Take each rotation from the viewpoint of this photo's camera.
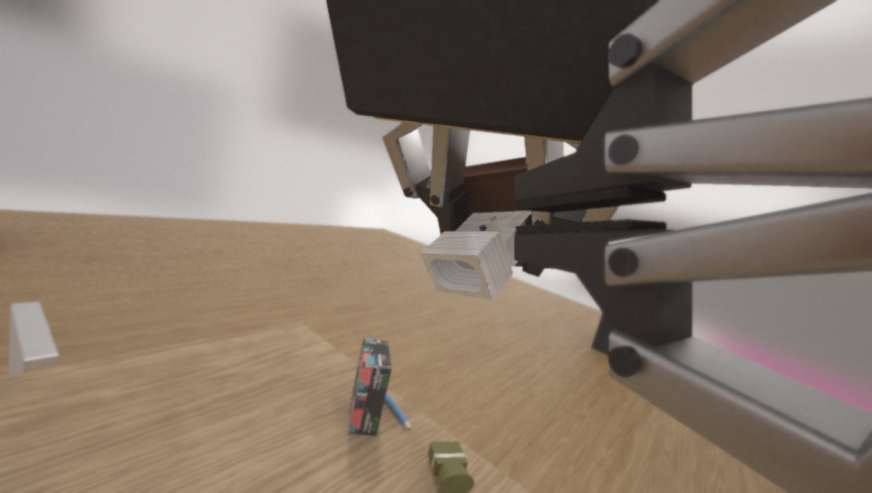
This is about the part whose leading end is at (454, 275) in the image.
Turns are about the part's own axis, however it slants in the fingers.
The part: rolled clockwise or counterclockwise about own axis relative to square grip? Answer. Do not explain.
Counterclockwise
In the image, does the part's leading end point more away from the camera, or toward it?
Toward
